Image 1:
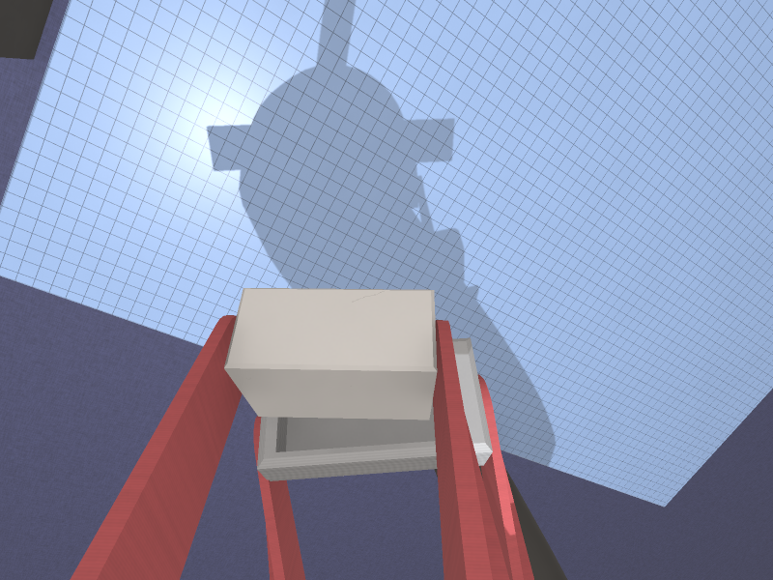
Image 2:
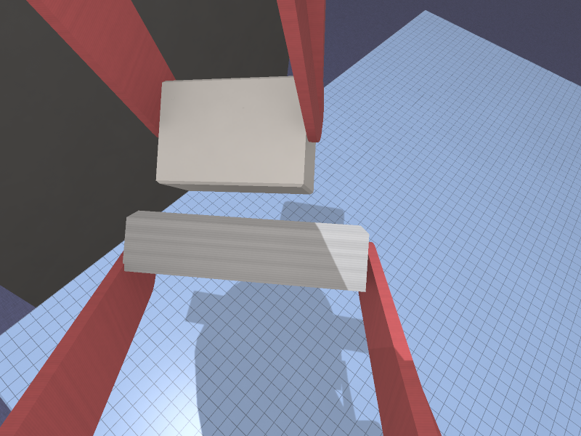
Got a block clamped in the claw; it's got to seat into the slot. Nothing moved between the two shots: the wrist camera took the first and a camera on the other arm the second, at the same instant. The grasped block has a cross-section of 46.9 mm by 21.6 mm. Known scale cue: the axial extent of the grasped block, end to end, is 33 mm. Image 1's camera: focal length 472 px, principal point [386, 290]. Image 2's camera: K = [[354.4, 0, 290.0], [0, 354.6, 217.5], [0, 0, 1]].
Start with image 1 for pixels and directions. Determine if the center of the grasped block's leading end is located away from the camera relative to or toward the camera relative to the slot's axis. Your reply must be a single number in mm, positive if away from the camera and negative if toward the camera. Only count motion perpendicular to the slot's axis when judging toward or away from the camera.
2
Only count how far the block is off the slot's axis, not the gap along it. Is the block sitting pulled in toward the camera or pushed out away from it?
Pushed out away from the camera, 2 mm.
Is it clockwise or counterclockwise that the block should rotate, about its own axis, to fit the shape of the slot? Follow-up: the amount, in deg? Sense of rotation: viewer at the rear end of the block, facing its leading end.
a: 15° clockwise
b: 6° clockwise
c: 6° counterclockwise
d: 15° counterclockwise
c
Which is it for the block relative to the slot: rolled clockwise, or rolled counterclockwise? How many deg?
Clockwise, 6°
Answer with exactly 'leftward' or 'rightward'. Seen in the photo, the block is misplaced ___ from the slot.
leftward
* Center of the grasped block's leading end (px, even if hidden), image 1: [346, 382]
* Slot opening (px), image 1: [368, 397]
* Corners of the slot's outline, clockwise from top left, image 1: [281, 360], [449, 349], [464, 438], [275, 452]
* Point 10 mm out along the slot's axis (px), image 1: [367, 384]
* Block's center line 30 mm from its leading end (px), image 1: [335, 331]
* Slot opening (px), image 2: [253, 219]
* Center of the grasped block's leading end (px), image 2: [238, 189]
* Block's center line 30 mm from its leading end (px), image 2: [243, 99]
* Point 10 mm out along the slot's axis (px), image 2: [255, 188]
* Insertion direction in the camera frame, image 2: [-0.07, 1.00, -0.03]
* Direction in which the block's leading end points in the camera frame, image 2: [-0.05, 1.00, -0.03]
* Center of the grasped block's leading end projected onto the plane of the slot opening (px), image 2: [236, 218]
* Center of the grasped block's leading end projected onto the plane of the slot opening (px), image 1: [348, 395]
